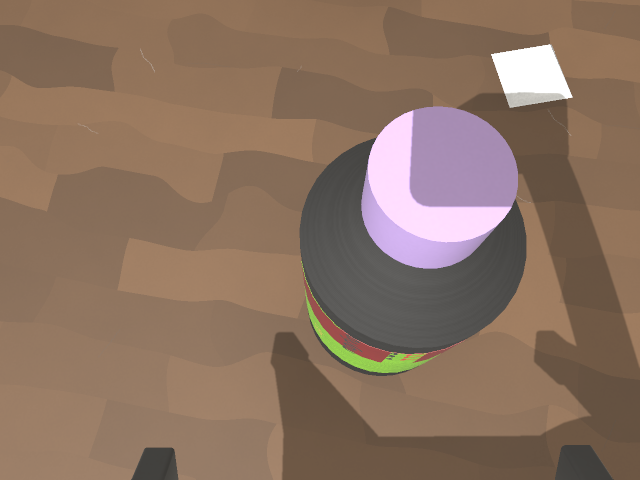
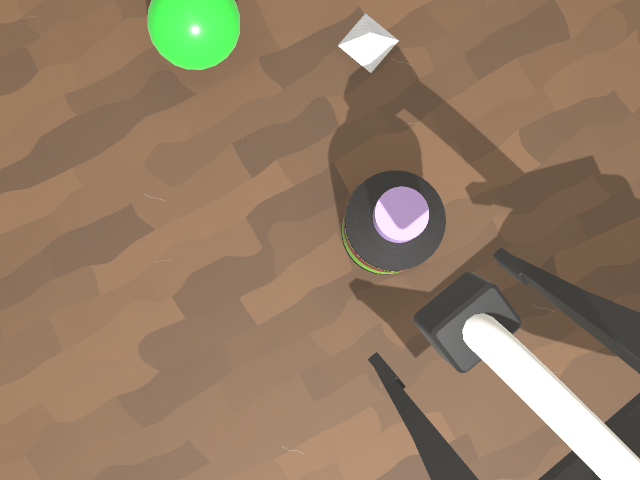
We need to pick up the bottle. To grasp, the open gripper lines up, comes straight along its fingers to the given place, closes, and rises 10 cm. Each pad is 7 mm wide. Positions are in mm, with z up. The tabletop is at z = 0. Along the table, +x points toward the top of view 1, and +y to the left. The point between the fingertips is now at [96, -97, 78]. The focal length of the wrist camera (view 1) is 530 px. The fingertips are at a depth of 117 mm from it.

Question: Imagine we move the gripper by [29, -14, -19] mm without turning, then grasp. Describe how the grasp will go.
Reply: A finger catches its edge, and pushes it aside.

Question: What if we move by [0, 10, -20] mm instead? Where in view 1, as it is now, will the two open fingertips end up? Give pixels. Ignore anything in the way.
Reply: [156, 458] and [483, 456]

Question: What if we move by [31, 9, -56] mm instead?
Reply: [201, 354] and [448, 352]
